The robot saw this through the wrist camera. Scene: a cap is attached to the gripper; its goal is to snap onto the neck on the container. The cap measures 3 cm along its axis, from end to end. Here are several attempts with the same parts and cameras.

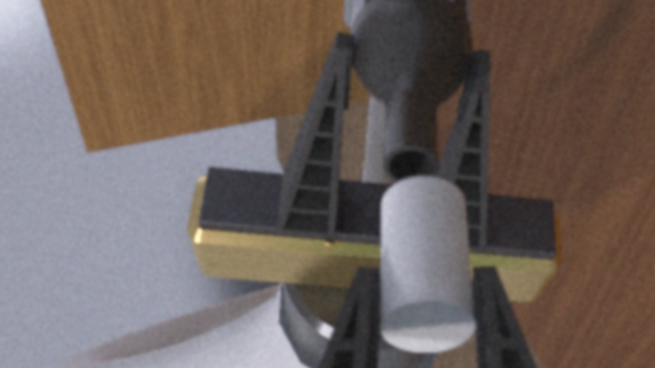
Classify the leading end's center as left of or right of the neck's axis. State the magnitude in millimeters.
right, 2.6 mm

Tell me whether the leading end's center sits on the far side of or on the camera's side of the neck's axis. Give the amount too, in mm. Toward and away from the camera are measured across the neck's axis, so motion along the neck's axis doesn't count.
camera's side, 1.1 mm

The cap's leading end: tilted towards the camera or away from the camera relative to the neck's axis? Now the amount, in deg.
towards, 2°
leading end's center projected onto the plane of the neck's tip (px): (423, 163)
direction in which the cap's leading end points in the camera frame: [-0.04, -0.78, 0.62]
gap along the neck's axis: 12.2 mm

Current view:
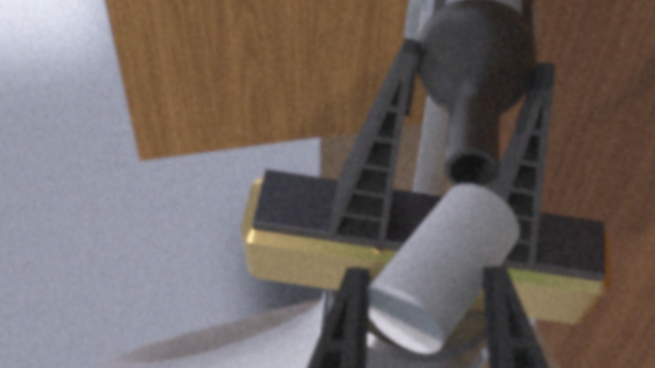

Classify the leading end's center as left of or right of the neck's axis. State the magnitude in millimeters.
right, 2.5 mm

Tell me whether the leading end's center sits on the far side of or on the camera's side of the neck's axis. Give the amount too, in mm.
camera's side, 0.8 mm

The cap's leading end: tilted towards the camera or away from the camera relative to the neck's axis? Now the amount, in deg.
towards, 1°
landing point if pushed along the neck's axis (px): (483, 168)
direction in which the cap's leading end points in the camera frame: [0.51, -0.65, 0.56]
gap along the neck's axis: 14.8 mm

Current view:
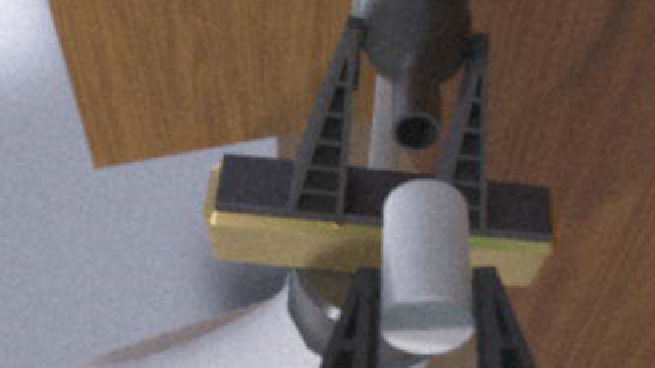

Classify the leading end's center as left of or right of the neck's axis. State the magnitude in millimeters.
right, 2.0 mm

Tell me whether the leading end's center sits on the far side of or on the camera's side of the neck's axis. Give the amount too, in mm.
camera's side, 3.5 mm

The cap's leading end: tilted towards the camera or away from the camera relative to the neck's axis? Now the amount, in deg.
0°
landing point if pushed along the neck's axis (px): (425, 120)
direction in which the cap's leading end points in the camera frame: [-0.02, -0.74, 0.67]
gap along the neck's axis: 29.2 mm

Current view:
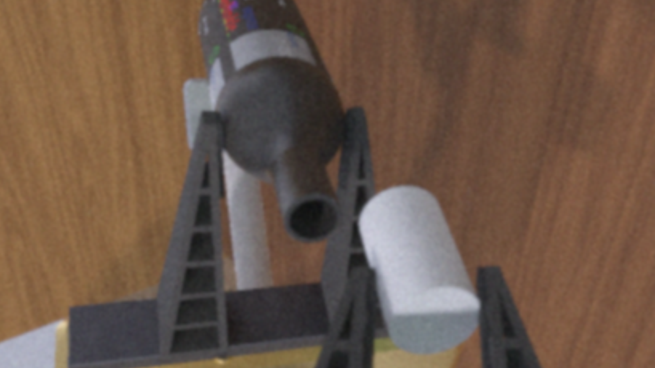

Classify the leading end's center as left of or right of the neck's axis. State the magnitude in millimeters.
right, 16.3 mm

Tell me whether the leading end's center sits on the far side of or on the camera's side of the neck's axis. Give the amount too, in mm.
far side, 6.3 mm

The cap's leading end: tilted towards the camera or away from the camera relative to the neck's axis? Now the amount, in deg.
towards, 3°
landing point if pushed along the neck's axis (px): (397, 213)
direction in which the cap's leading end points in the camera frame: [-0.25, -0.65, 0.72]
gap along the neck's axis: 2.0 mm

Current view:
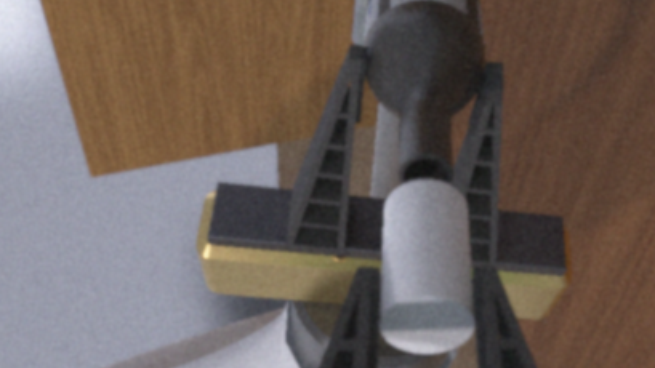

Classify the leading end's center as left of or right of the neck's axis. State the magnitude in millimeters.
0.0 mm

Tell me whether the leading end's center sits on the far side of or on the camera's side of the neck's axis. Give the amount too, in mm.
0.0 mm

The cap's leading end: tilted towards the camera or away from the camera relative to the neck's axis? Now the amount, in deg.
0°
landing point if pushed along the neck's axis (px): (425, 176)
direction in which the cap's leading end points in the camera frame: [-0.02, -0.74, 0.67]
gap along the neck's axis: 10.2 mm

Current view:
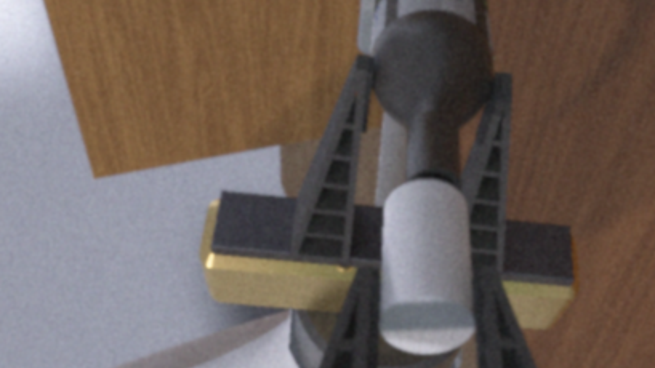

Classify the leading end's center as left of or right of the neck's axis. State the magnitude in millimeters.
left, 1.6 mm

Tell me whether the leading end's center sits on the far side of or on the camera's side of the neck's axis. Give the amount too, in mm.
far side, 0.1 mm

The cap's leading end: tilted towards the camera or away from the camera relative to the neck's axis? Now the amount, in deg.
0°
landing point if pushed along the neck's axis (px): (425, 190)
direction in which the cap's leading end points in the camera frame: [-0.02, -0.74, 0.67]
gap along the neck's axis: 5.7 mm

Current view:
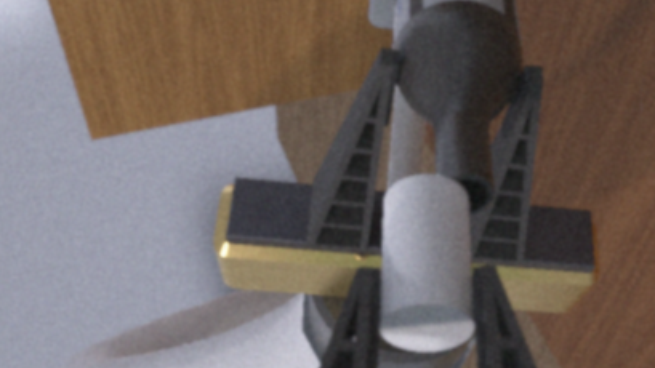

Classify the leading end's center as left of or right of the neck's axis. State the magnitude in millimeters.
left, 7.9 mm

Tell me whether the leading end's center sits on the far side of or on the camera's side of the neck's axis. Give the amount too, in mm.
far side, 0.5 mm

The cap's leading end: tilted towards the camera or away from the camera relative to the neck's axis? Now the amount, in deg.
towards, 3°
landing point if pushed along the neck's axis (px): (426, 199)
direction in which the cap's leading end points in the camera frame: [-0.01, -0.81, 0.58]
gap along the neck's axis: 0.6 mm

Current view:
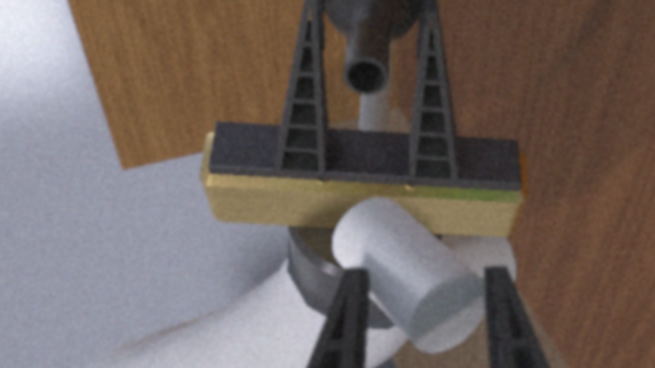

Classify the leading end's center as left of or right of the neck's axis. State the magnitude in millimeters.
right, 3.3 mm

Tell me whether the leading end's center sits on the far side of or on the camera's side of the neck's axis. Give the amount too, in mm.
camera's side, 5.1 mm

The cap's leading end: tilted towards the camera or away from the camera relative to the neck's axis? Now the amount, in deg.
away, 16°
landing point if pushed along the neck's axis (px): (379, 61)
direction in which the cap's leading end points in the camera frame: [-0.54, -0.50, 0.68]
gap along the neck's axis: 62.1 mm
